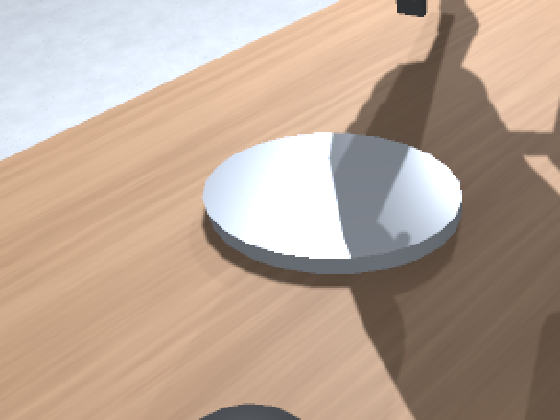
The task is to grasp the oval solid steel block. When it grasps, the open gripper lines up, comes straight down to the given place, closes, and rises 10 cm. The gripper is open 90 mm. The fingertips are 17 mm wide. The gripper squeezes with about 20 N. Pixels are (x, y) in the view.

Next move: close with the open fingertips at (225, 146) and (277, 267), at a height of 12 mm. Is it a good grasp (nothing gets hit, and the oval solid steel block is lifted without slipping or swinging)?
No.
